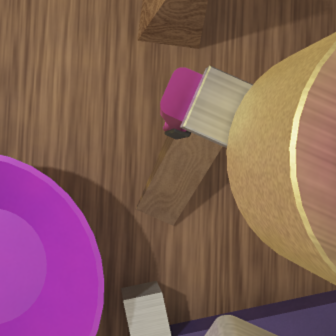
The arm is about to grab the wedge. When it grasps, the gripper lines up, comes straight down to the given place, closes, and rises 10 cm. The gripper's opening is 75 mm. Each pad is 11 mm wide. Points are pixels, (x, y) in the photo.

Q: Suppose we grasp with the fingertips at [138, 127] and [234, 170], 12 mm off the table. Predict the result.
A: It's held firmly, and lifts cleanly.
